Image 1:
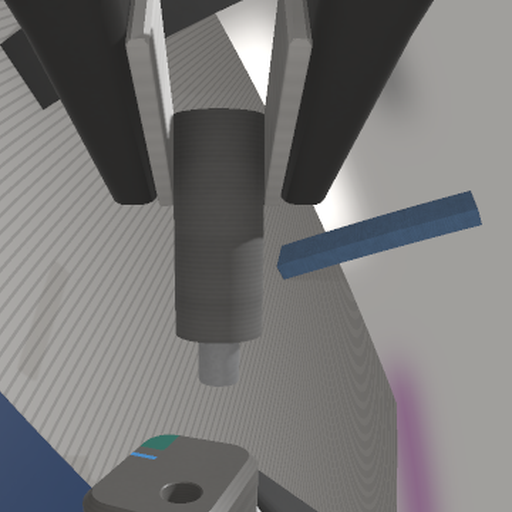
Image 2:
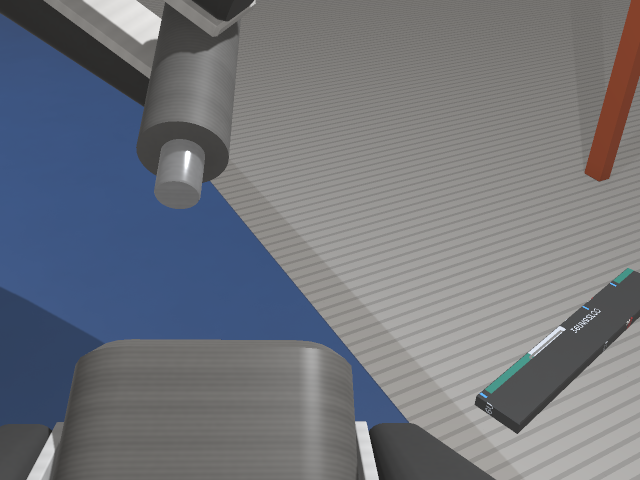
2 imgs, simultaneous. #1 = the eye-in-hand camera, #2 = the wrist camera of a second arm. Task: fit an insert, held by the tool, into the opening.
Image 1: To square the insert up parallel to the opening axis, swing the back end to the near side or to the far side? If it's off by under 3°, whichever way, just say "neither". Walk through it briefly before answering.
If it were straight, the insert would be seen about 70° from end-on
It's seen about 71° from end-on
Its back end leans 71 - 70 = 1° to the far side, so its tip points to the near side
So: neither

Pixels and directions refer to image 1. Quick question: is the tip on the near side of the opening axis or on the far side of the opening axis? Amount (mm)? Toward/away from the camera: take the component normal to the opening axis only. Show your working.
Image 1: tip at (218, 380), opening at (181, 492)
Image 2: tip at (177, 195), opening at (168, 365)
Let g be the gap along the axis, d the offset away from image 1's camera, and s the offset to the right in image 1
s ≈ 5.9 mm
In image 1 it looks 15.5 mm out along the axis: 0.86 g + 0.51 d - 0.02 s = 15.5
In image 2 it looks -1.2 mm across the axis (right is positive): 0.97 d + 0.25 s = -1.2
Solving: g = 19.8 mm, d = -2.8 mm
So: 2.8 mm to the near side

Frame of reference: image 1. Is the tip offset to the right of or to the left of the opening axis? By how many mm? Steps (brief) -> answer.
Tip at (218, 380), opening at (181, 492)
Gap along the axis ≈ 19.9 mm
Pushed straight in, it lands at (219, 500)
Its miss has a component of 37.6 px right
Scale that way ≈ 6.33 px/mm
Offset = 37.6 / 6.33 = 5.9 mm
So: 5.9 mm right

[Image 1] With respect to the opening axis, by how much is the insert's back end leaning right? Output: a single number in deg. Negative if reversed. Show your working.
Tip at (218, 380)
30 mm back along its center line: (218, 163)
If it were straight, that would be at (218, 162)
The difference has a component of 0.5 px right
At about 7.68 px/mm, that's 0.5 / 7.68 = 0.1 mm
Its back end leans asin(0.1 / 30) = 0° that way
So: 0
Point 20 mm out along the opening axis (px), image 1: (177, 373)
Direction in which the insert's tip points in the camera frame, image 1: [0.00, 0.94, 0.33]
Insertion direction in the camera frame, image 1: [0.00, 0.94, 0.35]
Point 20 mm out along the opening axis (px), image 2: (183, 226)
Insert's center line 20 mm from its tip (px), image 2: (192, 87)
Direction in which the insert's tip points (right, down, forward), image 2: [0.02, 0.81, -0.59]
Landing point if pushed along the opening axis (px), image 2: (159, 338)

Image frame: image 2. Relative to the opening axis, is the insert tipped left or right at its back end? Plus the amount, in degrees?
1° right
